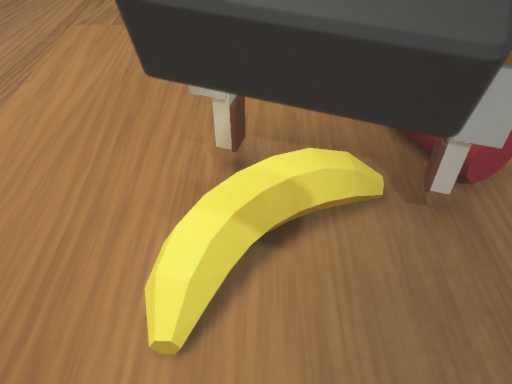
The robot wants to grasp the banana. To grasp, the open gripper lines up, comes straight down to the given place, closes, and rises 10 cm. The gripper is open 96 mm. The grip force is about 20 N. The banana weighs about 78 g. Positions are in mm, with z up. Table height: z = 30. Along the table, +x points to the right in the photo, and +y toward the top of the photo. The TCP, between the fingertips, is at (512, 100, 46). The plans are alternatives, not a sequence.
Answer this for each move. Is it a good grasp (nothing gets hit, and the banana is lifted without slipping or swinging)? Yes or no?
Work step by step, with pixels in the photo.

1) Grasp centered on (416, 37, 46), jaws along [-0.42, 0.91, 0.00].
Open fingertips: (95, 188) and (142, 365)
Their height above the table: 16 mm
Way in: clear.
Between the pads: nothing. They close 2 mm to the side of it.
Answer: No

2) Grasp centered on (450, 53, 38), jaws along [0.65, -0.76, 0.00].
Open fingertips: (148, 188) and (274, 316)
Their height above the table: 8 mm
Way in: clear.
The fingers overlap it by 22 mm from their tips.
Width at the pads: 37 mm
Once gripped, the pads press on it about 10° from head-on.
Weight: about 78 g
Center of mass: (258, 214), 28 mm horizontally from the middle of where it's gripped
The pads can hold that.
Answer: Yes

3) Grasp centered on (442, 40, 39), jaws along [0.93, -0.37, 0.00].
Open fingertips: (89, 232) and (287, 299)
Their height above the table: 9 mm
Way in: clear.
The fingers overlap it by 19 mm from their tips.
Width at the pads: 33 mm
Once gripped, the pads press on it about 10° from head-on.
Weight: about 78 g
Center of mass: (258, 214), 37 mm horizontally from the middle of where it's gripped
The pads can hold that.
Answer: Yes

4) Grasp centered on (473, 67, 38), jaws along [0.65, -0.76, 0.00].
Open fingertips: (195, 171) and (328, 285)
Their height above the table: 8 mm
Way in: clear.
The fingers overlap it by 22 mm from their tips.
Width at the pads: 34 mm
Once gripped, the pads press on it head-on.
Weight: about 78 g
Center of mass: (258, 214), 7 mm horizontally from the middle of where it's gripped
The pads can hold that.
Answer: Yes
